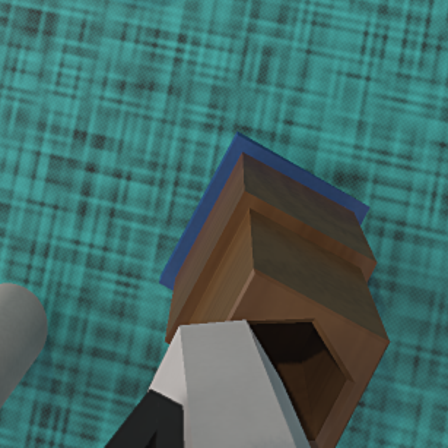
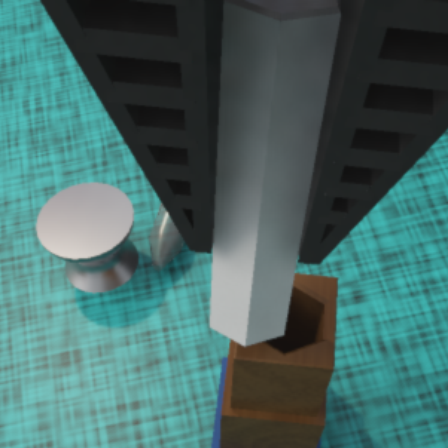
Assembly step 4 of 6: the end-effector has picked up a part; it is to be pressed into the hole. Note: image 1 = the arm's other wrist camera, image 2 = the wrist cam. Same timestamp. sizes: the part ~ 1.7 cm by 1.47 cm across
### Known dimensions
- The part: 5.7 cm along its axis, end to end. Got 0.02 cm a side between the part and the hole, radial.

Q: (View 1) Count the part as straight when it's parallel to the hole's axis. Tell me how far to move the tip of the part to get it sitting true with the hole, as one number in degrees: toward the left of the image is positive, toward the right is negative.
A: -6.4°
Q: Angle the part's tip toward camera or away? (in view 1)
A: toward
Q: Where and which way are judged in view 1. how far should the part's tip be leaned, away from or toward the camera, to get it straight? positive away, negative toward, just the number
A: -10.2°
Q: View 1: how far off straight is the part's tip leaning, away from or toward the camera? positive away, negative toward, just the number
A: +10.2°
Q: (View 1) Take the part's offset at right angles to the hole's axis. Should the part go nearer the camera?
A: No
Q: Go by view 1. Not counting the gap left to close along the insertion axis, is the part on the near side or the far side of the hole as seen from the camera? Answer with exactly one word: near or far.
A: near
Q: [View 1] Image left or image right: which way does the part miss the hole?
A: Image left
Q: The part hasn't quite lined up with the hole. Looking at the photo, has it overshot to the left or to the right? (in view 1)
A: It has overshot to the left.
